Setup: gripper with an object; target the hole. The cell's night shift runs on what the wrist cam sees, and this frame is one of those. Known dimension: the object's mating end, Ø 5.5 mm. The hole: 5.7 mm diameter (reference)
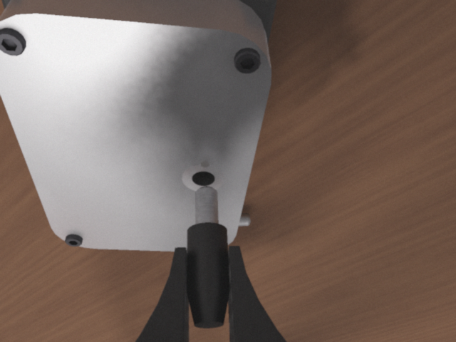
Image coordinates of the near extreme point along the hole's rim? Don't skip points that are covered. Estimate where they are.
[203, 171]
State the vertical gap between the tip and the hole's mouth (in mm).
2.1
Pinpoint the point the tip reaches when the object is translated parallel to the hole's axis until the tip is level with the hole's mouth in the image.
[206, 183]
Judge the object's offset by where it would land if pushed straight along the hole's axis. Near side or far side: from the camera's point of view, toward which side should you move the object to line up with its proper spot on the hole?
Near side
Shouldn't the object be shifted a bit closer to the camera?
Yes
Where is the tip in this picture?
[206, 190]
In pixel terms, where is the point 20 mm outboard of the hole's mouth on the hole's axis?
[202, 250]
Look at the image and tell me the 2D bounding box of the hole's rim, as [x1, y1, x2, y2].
[191, 171, 214, 185]
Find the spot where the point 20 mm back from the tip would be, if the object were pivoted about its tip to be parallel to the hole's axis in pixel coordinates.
[205, 262]
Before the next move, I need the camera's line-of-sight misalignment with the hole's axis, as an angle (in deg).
50
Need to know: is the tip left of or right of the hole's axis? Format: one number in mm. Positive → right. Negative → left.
0.8
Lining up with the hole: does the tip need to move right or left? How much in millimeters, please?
0.8 mm left
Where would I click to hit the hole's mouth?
[203, 178]
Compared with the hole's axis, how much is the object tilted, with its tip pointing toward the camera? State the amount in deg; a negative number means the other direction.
8
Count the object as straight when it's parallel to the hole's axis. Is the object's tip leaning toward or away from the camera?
It's leaning toward the camera.
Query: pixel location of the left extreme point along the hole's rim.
[191, 178]
